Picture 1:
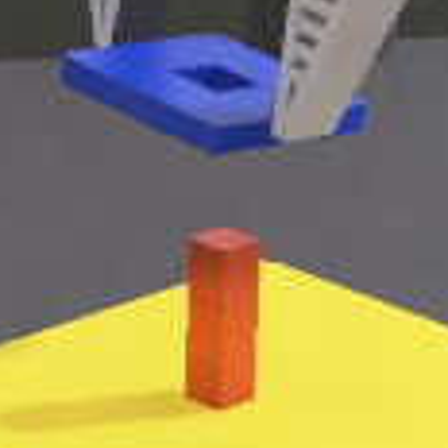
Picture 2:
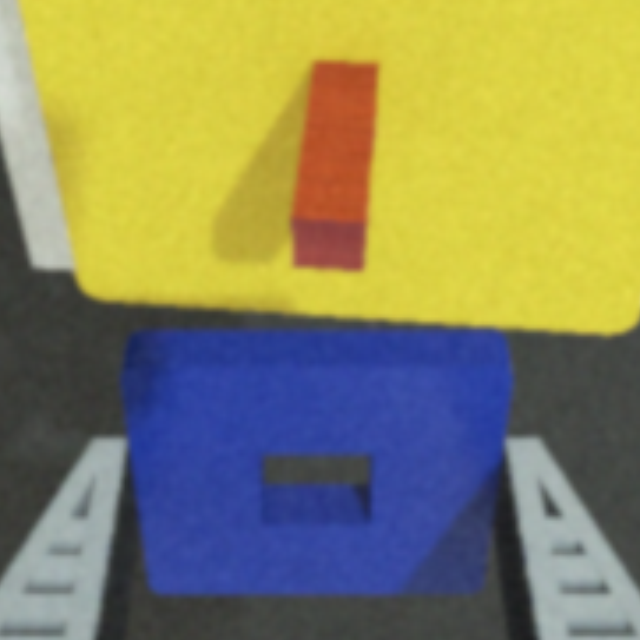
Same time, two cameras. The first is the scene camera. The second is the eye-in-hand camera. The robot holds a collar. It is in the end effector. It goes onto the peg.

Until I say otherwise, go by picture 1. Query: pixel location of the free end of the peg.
(225,238)

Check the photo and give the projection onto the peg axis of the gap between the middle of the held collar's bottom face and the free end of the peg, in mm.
25.5

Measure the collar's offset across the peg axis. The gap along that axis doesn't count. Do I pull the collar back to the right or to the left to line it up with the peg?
right

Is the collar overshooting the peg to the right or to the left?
left

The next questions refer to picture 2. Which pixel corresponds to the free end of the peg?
(328,245)

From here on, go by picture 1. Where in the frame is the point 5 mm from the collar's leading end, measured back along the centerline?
(216,79)

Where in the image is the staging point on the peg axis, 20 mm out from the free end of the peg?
(229,130)

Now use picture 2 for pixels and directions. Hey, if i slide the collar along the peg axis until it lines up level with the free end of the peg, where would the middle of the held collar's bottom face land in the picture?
(334,275)

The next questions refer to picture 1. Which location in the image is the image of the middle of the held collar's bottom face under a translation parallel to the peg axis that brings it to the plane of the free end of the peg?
(206,247)

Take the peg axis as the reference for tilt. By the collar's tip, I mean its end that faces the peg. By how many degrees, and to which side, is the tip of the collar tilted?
7° to the left

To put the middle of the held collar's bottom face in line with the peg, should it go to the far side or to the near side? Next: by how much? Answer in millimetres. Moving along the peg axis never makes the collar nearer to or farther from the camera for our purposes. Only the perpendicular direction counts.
4.5 mm to the far side

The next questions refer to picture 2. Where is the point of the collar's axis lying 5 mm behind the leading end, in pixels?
(316,489)

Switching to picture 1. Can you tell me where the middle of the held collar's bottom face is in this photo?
(211,107)

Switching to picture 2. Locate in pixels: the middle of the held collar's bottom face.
(316,451)

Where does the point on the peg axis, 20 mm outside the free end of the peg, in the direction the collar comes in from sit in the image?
(313,378)

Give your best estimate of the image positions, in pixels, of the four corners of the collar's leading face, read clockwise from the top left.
(125,327), (507,327), (477,554), (155,554)

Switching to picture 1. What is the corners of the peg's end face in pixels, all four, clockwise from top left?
(189,237), (224,226), (261,239), (225,251)
